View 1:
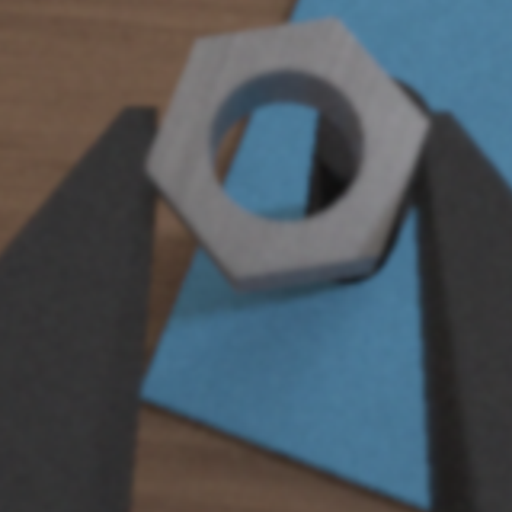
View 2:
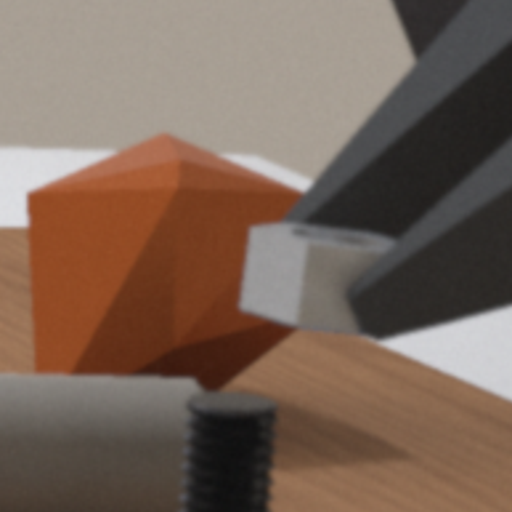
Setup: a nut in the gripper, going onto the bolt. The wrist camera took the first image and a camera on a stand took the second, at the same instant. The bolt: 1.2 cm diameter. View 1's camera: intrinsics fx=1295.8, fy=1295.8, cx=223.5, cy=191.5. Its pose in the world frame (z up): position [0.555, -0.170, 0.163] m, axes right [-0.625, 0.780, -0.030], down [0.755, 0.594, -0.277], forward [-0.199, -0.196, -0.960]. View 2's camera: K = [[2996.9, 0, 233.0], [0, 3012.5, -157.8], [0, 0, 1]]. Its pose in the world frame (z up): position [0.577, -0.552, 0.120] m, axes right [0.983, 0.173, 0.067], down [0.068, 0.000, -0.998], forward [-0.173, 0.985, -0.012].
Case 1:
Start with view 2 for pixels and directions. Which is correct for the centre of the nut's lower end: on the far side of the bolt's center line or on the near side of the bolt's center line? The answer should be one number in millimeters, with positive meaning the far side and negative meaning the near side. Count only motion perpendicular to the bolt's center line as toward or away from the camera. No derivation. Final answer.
-4
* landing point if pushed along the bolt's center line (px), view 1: (283, 208)
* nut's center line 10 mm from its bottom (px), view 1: (286, 145)
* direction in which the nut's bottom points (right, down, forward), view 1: [0.03, 0.20, 0.98]
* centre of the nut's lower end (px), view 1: (285, 173)
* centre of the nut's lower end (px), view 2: (328, 321)
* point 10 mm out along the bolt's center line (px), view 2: (238, 319)

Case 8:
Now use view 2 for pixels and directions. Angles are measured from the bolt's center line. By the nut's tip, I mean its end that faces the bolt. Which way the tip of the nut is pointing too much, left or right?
It points too much to the left.

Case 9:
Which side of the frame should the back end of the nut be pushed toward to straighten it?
Left
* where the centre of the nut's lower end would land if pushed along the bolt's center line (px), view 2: (322, 413)

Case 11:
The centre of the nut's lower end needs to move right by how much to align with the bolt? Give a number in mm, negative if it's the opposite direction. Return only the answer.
-11
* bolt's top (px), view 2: (232, 400)
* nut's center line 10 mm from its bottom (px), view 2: (339, 239)
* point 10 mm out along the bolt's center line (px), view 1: (385, 92)

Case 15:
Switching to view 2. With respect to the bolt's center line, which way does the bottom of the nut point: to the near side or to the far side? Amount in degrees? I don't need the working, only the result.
near side, 2°

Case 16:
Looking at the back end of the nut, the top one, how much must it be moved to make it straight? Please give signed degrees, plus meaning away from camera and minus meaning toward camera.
-2°
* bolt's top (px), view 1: (376, 129)
